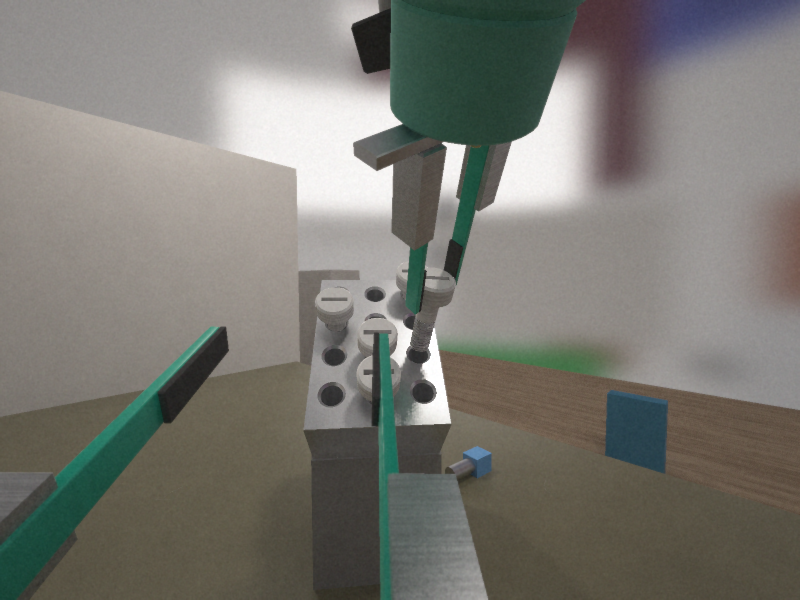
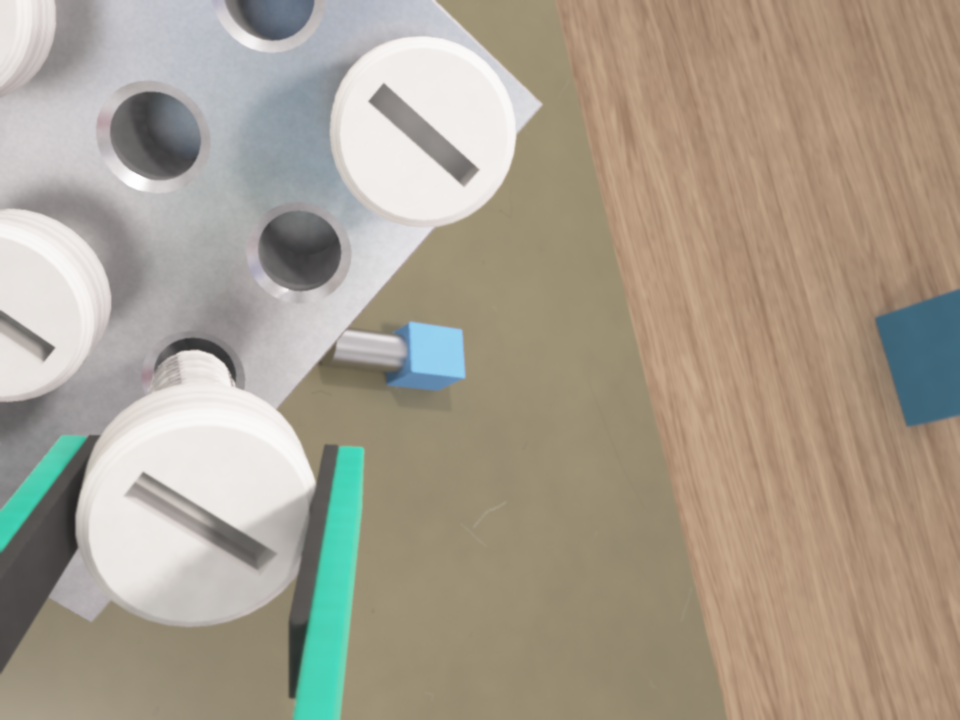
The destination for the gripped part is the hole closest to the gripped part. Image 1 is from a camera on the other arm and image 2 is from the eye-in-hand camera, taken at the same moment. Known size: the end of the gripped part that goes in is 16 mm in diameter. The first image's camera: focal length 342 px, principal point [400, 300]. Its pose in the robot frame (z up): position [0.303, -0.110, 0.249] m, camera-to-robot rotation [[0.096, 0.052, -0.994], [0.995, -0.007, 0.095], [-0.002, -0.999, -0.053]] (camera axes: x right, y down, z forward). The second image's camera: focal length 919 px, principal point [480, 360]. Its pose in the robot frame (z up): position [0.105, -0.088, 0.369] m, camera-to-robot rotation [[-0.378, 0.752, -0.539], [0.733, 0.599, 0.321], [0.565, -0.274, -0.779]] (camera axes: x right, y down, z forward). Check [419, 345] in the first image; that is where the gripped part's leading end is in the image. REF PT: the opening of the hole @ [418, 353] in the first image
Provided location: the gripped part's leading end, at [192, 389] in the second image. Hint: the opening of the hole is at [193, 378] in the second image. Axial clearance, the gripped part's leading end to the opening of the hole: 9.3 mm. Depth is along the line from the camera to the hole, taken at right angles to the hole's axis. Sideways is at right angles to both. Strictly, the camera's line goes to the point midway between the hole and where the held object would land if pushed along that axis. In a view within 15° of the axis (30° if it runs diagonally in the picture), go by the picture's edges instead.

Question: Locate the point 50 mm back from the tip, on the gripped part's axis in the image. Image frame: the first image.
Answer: [430, 295]

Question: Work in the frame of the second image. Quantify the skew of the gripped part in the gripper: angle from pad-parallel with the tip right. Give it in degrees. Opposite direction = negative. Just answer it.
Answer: -13.7

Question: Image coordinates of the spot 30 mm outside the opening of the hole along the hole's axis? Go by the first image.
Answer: [422, 330]

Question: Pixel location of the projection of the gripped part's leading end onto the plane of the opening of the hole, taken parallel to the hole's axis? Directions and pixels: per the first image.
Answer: [418, 351]

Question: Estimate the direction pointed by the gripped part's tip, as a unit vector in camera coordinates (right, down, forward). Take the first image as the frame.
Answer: [-0.13, 0.79, 0.59]

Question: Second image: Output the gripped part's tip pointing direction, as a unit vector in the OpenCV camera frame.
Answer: [-0.31, -0.24, 0.92]

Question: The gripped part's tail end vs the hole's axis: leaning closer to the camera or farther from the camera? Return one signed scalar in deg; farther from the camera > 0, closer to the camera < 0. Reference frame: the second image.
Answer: -8.2

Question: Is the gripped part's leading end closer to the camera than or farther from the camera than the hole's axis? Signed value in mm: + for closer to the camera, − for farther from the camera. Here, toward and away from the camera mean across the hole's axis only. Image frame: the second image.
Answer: +1.6

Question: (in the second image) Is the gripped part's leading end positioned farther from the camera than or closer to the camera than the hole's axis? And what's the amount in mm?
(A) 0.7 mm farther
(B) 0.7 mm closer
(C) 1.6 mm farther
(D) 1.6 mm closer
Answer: D

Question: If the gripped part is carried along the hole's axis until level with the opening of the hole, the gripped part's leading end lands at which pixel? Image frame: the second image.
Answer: [199, 372]

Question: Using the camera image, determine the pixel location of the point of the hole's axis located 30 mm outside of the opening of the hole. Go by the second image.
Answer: [168, 439]

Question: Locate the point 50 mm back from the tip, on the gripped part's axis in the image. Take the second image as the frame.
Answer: [199, 483]

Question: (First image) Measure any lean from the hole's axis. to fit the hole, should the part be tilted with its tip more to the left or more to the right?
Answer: right
